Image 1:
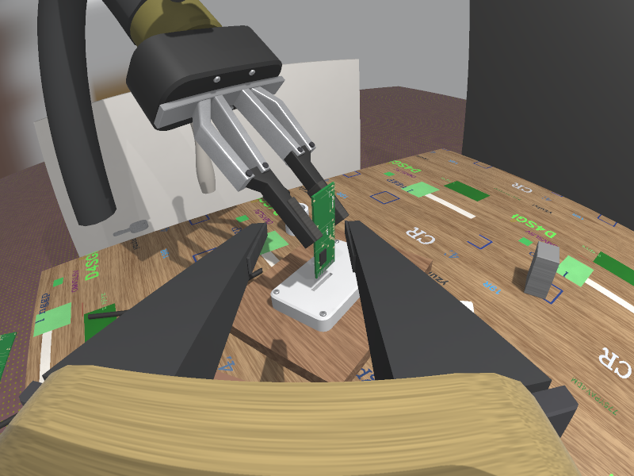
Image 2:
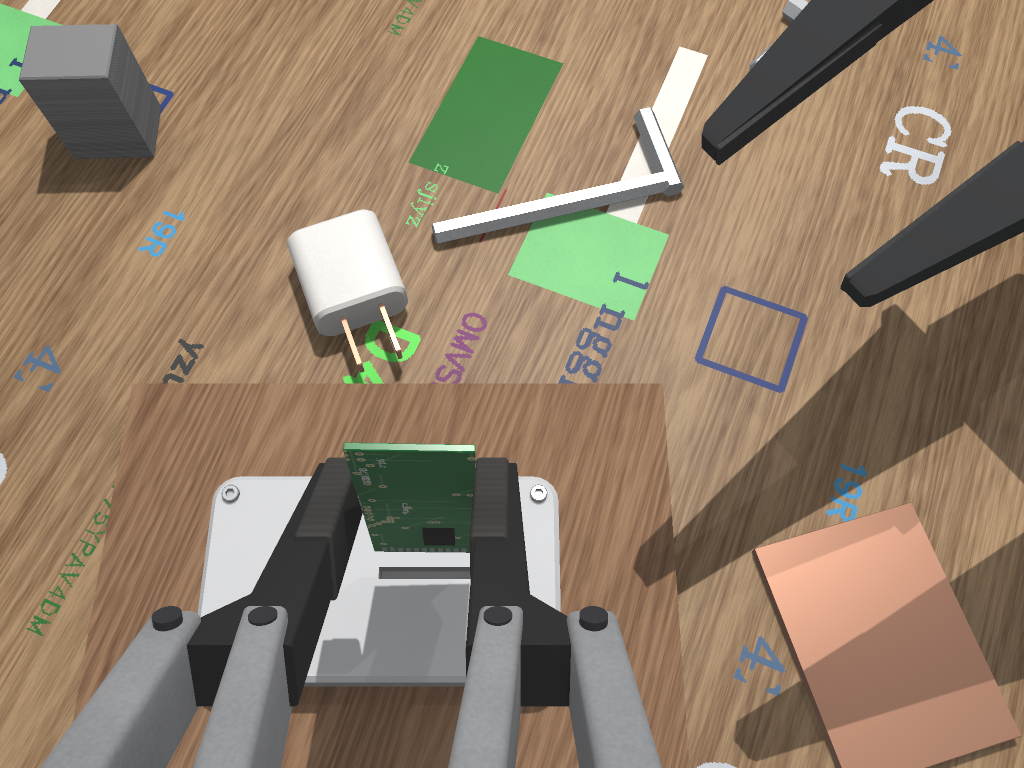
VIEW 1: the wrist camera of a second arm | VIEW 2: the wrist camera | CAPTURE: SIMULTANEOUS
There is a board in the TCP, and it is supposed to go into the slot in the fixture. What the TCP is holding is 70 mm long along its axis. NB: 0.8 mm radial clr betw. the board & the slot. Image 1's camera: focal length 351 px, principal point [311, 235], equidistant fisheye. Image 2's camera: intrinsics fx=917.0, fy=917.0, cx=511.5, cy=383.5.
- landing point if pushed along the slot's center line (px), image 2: [427, 560]
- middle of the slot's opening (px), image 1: [322, 281]
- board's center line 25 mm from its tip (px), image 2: [419, 519]
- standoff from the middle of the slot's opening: 13.4 mm
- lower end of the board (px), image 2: [423, 549]
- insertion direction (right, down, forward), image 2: [0.00, 0.39, 0.92]

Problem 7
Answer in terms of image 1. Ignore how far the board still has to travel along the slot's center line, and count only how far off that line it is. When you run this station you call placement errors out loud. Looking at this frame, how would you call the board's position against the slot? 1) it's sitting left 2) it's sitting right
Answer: 2

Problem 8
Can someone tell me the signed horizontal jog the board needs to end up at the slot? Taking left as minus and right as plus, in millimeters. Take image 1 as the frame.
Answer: -2.7 mm

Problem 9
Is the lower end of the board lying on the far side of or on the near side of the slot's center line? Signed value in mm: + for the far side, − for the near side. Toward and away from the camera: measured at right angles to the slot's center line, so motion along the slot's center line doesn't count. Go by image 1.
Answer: -1.9

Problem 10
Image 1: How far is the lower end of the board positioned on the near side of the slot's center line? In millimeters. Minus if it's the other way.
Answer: 1.9

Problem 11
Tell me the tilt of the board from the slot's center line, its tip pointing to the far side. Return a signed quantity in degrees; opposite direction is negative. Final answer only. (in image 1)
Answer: 4.1

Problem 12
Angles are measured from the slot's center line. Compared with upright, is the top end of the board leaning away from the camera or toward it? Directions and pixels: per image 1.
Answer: toward
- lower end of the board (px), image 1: [325, 269]

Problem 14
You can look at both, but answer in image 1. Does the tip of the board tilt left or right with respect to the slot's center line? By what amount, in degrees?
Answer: 0.8 deg left
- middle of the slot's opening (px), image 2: [427, 572]
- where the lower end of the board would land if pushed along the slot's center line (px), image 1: [325, 283]
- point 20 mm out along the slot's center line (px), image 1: [321, 261]
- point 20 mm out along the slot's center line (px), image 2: [420, 556]
